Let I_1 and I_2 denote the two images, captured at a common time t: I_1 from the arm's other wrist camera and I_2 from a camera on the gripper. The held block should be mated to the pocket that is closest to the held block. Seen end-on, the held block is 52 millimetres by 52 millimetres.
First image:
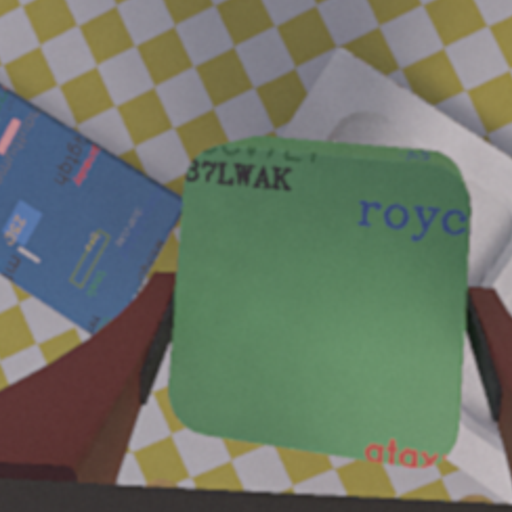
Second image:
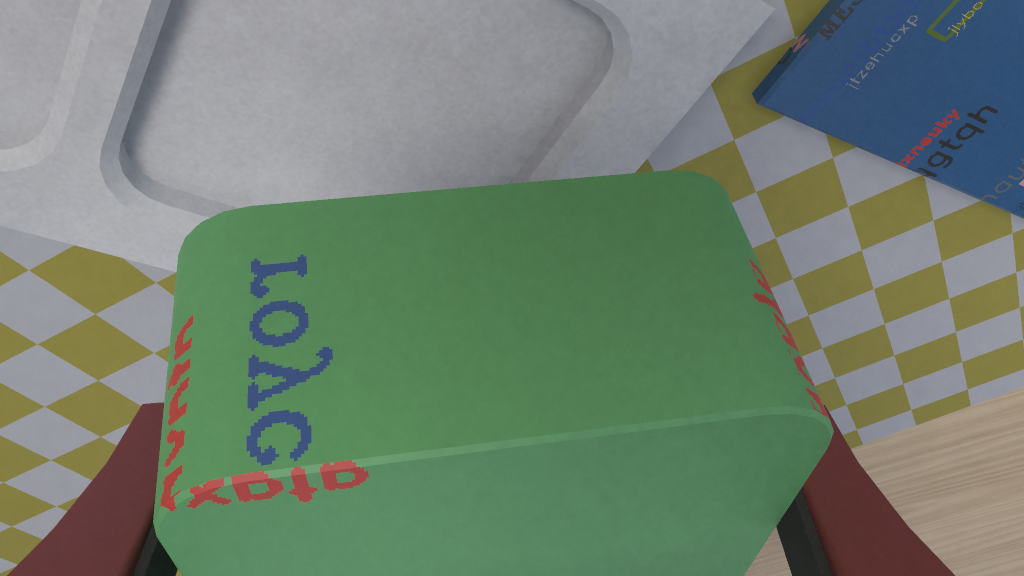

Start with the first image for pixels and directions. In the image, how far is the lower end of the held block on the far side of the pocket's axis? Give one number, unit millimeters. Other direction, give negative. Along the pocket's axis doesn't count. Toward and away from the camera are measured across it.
-3.6

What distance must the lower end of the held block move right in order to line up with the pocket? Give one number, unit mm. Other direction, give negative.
10.5

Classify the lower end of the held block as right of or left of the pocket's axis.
Left

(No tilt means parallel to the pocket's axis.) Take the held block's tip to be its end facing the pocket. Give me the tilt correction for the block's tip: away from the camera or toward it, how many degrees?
Toward the camera, 3°

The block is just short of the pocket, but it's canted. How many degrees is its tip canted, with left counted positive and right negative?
-2°

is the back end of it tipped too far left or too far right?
left

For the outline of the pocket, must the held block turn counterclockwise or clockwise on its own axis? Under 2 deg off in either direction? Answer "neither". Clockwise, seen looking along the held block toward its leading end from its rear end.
Clockwise

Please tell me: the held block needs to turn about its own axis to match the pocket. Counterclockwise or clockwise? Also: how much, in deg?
29 deg clockwise
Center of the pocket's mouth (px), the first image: (386, 244)
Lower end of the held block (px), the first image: (336, 263)
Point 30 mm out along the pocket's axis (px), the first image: (381, 283)
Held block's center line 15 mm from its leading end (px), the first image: (325, 283)
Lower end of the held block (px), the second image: (465, 353)
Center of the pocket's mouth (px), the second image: (364, 121)
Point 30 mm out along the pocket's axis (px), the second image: (371, 289)
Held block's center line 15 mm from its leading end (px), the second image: (485, 476)
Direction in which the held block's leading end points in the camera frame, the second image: [-0.17, -0.77, 0.62]
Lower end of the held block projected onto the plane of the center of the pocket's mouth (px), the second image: (439, 148)
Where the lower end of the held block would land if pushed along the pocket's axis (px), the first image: (351, 221)
